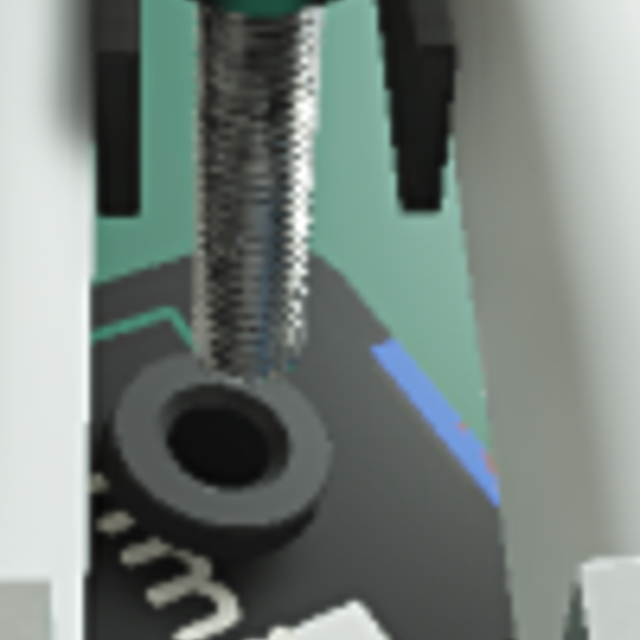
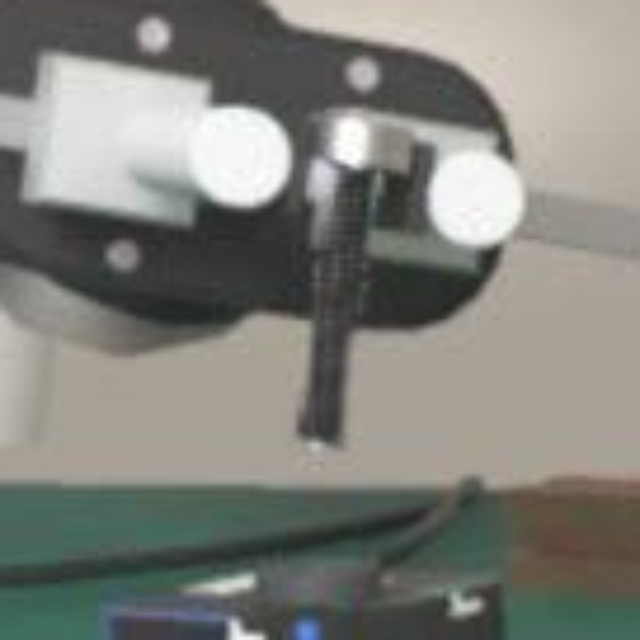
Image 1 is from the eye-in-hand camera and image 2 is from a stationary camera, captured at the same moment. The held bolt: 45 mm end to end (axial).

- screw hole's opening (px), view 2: (317,565)
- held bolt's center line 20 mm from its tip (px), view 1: (254,153)
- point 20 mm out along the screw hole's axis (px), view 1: (292,270)
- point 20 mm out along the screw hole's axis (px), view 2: (305,423)
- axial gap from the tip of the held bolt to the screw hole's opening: 16.4 mm
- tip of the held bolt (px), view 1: (247,346)
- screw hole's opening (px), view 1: (223,437)
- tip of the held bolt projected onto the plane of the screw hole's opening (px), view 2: (327,560)
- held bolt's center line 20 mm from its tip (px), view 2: (337,303)
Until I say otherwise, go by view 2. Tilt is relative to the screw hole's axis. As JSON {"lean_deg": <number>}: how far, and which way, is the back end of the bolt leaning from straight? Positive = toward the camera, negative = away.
{"lean_deg": -3.8}
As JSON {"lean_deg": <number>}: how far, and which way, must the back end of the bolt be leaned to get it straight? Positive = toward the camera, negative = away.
{"lean_deg": 3.8}
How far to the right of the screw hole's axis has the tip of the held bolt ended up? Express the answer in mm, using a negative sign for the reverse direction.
1.5
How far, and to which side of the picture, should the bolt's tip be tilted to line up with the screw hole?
12.9° to the right
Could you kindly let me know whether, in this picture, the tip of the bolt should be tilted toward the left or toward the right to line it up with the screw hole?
The tip should be tilted toward the right.
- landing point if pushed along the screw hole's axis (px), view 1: (192,480)
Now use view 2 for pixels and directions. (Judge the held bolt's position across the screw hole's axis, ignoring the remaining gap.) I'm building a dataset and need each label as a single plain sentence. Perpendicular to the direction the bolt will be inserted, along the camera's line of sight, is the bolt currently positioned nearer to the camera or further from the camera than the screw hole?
It is positioned further from the camera.
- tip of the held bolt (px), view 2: (317,445)
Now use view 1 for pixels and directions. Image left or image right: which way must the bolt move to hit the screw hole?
Image right
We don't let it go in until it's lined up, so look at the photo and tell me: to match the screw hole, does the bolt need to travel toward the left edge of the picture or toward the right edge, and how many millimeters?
Toward the right edge, 0.9 mm
